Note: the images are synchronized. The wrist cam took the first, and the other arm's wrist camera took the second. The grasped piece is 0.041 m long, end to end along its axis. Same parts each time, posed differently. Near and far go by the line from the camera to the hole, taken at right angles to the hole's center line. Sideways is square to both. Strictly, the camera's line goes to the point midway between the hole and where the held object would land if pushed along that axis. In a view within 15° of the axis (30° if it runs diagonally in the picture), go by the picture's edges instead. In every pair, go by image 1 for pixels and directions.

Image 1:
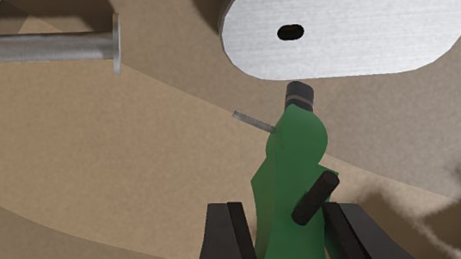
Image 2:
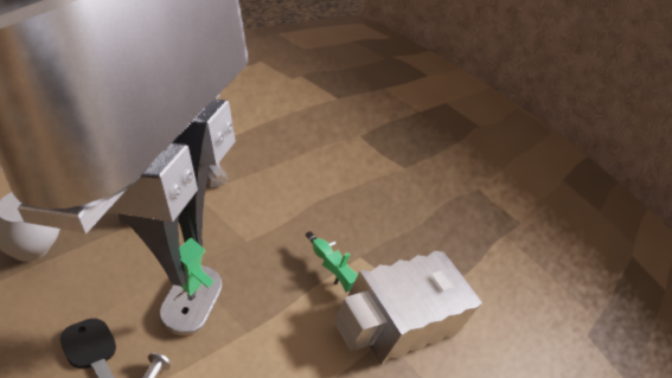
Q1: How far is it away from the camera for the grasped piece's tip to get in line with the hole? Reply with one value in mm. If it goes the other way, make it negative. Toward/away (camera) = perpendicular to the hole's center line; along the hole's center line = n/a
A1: -2.3
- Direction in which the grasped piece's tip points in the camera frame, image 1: [0.23, -0.57, 0.79]

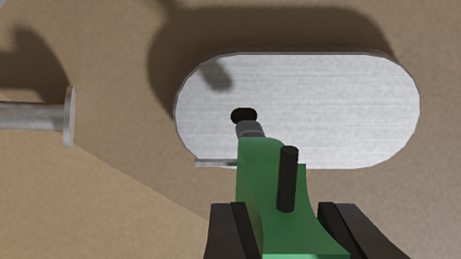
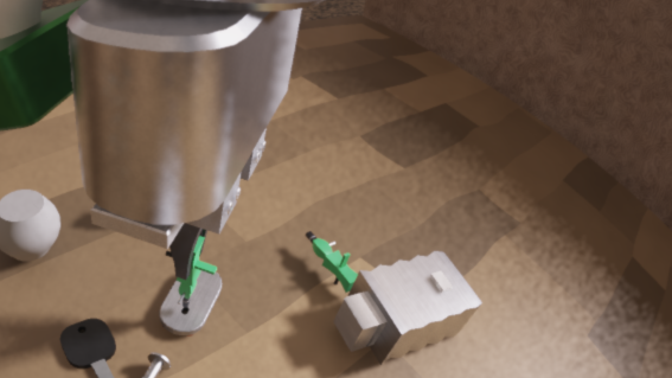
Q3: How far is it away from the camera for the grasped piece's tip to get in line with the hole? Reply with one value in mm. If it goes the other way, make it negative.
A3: 0.0
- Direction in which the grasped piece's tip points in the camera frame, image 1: [0.00, -0.32, 0.95]
